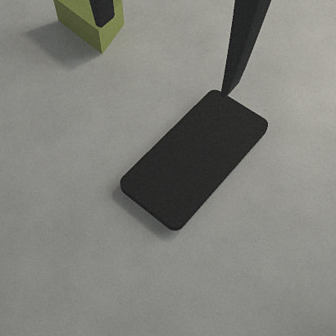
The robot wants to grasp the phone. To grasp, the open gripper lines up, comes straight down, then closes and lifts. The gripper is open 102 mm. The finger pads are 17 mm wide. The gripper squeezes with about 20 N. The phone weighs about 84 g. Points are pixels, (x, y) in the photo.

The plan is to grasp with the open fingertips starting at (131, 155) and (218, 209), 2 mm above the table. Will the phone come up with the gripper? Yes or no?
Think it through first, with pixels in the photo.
Way in: clear.
The fingers overlap it by 7 mm from their tips.
Width at the pads: 74 mm
Once gripped, the pads press on it about 5° from head-on.
Weight: about 84 g
Center of mass: (196, 154), 38 mm horizontally from the middle of where it's gripped
The pads can hold that.
Answer: Yes
